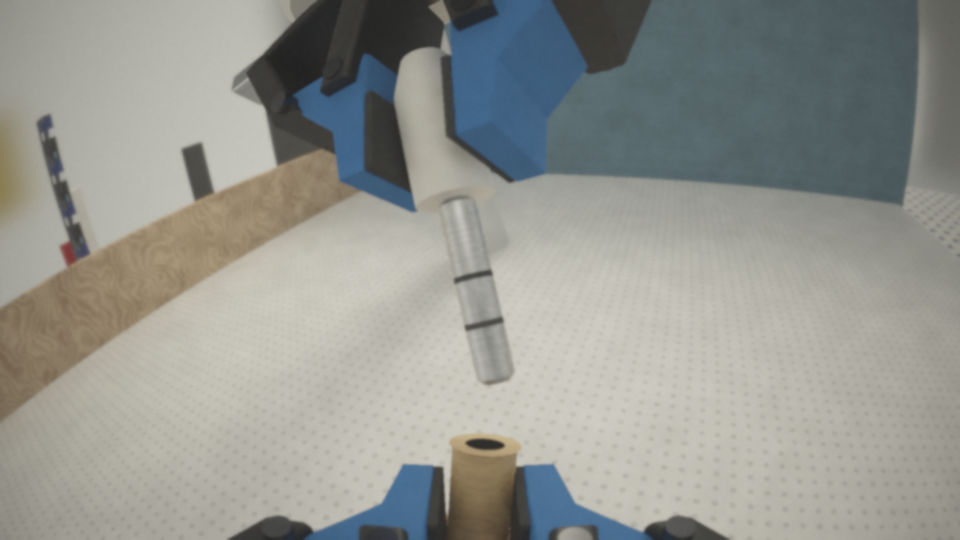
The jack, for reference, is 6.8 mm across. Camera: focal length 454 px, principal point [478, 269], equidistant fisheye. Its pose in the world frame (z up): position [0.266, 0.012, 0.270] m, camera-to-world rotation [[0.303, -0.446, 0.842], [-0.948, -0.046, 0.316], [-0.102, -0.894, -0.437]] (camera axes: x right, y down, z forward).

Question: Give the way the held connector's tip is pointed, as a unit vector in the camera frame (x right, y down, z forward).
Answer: [0.23, 0.97, -0.10]

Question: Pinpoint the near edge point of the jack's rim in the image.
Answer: [484, 450]

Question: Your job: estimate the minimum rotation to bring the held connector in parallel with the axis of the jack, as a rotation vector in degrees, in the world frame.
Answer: [14, 3, -9]

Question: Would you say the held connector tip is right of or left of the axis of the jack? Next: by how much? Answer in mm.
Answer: 1 mm right

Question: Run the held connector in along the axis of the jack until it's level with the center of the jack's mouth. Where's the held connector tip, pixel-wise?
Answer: [492, 449]

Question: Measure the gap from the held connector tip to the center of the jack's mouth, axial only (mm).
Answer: 11

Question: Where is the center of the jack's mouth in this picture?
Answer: [485, 444]

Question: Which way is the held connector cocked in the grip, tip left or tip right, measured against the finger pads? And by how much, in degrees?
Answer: 4° right

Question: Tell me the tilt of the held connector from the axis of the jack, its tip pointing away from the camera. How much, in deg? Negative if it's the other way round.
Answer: -1

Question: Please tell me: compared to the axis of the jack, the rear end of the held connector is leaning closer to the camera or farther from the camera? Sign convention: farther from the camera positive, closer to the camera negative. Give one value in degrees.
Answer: +1

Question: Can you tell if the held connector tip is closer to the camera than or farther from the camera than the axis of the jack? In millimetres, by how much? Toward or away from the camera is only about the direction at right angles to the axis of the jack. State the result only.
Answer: 2 mm closer

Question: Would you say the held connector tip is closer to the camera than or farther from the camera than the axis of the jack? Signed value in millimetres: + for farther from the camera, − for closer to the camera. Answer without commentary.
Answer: -2

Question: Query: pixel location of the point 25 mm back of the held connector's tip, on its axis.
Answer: [462, 229]

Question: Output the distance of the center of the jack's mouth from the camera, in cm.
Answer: 7.8 cm

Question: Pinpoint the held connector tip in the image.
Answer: [497, 381]

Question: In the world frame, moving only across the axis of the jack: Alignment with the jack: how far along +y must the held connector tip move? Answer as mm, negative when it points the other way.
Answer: +2

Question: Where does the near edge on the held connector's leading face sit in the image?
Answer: [497, 384]

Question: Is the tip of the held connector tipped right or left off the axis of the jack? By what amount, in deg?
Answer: 17° right

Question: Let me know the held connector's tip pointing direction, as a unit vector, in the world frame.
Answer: [-0.45, -0.29, -0.85]

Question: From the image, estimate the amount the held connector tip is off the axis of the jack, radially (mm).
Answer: 3
